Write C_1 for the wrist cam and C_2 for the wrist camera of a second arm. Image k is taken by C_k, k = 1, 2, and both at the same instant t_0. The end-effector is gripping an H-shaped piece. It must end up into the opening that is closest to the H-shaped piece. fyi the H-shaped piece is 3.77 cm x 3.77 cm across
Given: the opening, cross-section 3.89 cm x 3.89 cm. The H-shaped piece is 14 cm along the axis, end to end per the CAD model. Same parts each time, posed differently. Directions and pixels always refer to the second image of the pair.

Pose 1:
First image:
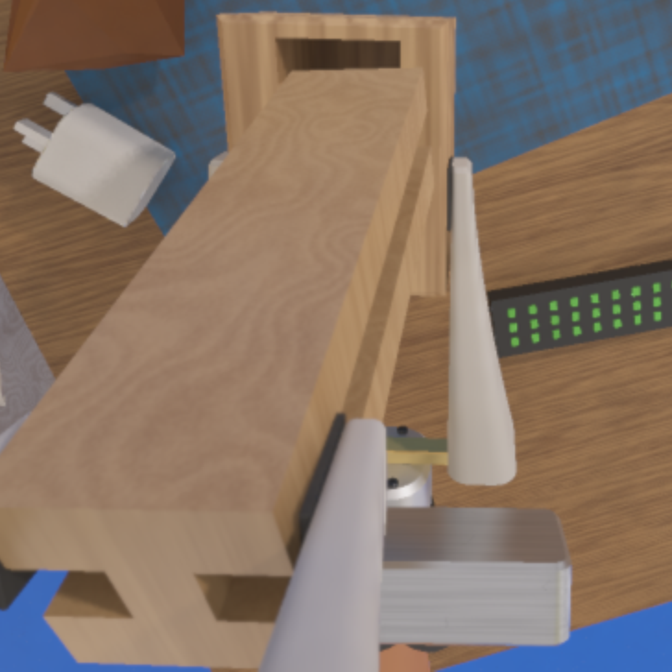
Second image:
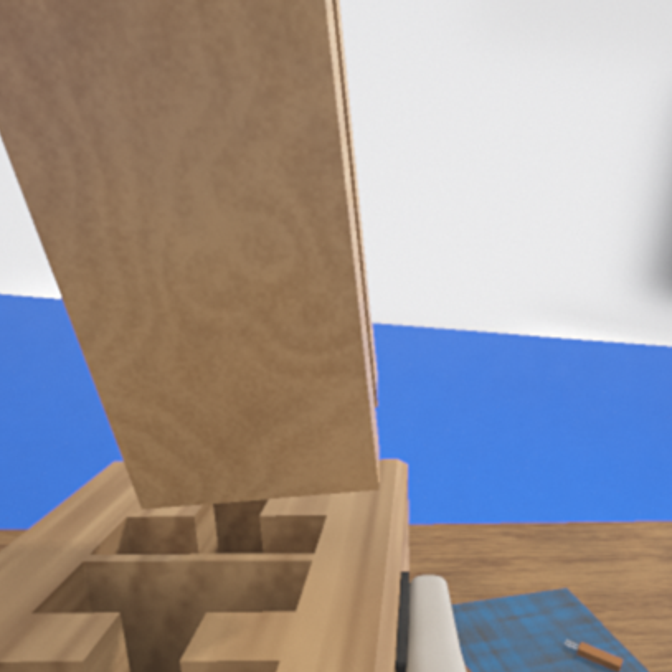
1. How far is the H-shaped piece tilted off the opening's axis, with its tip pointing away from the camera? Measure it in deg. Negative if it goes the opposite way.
15

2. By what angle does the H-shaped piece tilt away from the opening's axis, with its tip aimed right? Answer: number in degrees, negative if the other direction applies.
7

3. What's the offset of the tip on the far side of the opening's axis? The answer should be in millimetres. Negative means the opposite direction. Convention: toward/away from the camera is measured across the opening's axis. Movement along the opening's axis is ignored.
-8.5

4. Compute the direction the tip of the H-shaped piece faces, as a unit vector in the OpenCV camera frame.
[0.05, 0.85, 0.53]

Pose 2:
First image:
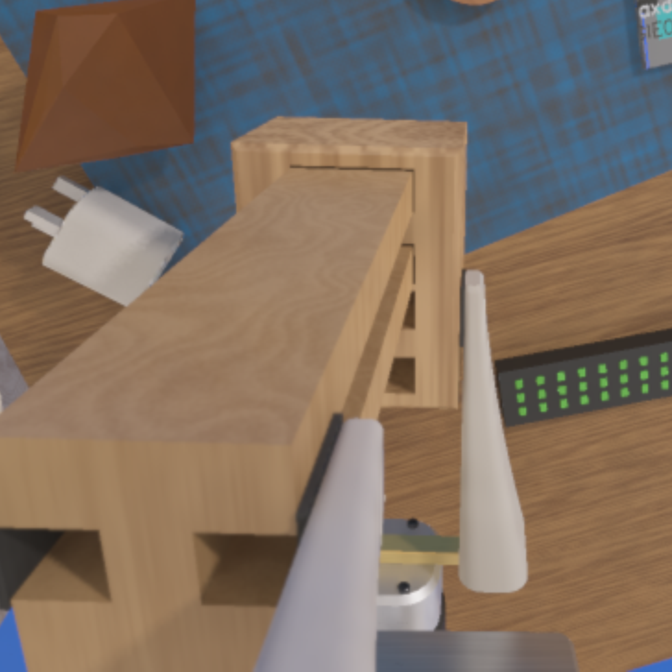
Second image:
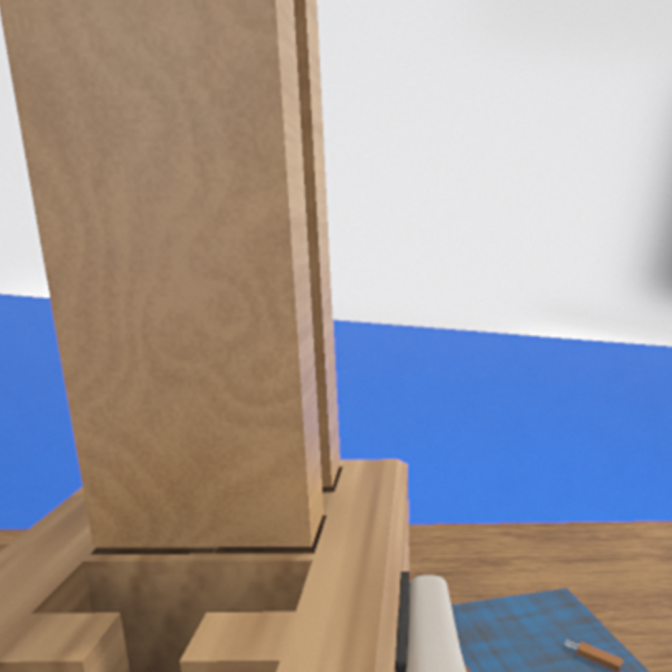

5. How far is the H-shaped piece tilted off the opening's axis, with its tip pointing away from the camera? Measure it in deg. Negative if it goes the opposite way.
0

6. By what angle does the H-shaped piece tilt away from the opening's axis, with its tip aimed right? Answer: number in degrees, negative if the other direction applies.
0

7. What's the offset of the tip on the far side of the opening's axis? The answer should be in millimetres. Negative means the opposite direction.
0.0

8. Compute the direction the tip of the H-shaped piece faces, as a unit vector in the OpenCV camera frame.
[0.01, 0.96, 0.28]

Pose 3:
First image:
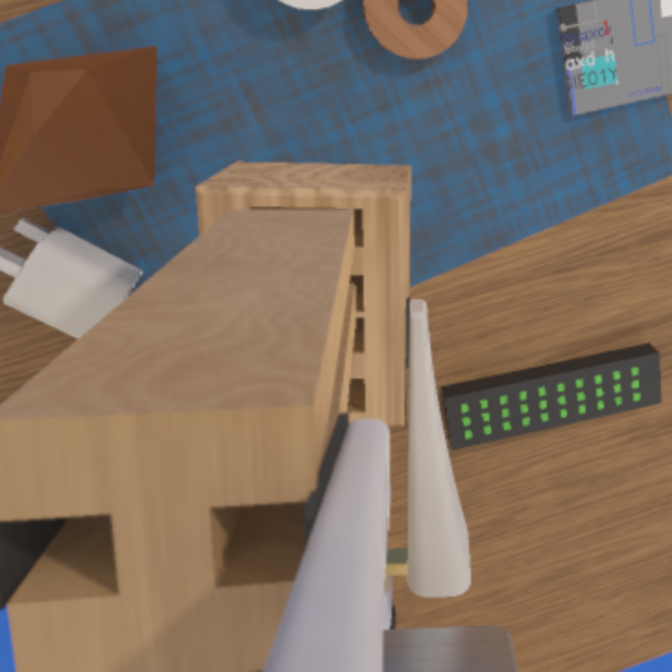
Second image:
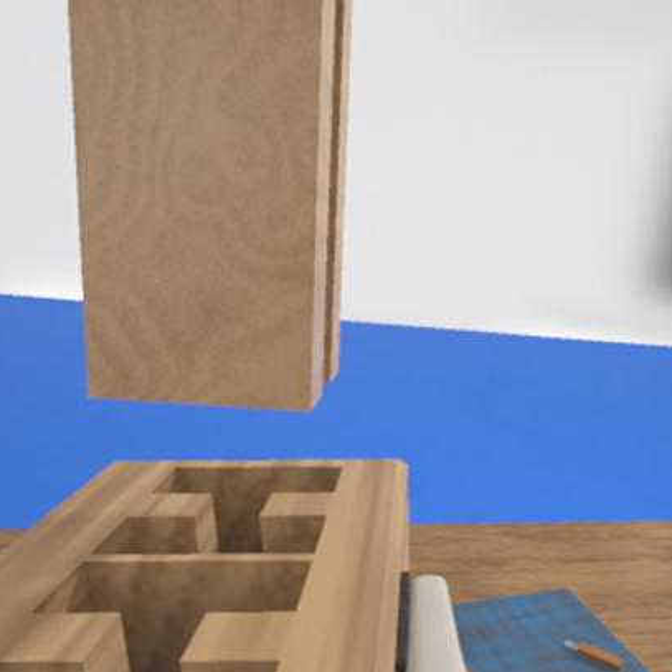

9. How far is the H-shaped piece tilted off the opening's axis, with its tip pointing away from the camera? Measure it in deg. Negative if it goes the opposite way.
-2

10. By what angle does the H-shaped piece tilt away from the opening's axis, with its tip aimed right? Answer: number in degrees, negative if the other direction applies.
-5

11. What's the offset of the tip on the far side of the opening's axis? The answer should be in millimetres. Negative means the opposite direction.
5.2

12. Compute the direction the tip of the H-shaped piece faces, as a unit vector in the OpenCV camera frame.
[-0.07, 0.97, 0.22]
